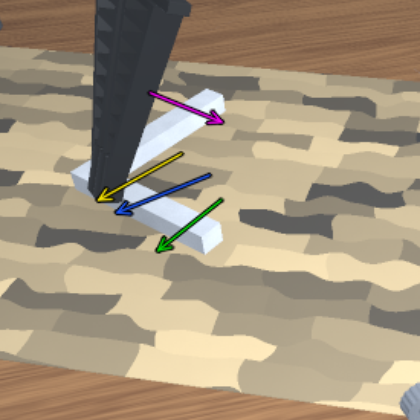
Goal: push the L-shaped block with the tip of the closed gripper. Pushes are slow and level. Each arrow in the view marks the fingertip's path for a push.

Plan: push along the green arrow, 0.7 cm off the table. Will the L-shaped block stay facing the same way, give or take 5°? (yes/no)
no

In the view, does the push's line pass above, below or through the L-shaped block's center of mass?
Below it

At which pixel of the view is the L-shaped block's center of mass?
(153, 168)

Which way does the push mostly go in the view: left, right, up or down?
left
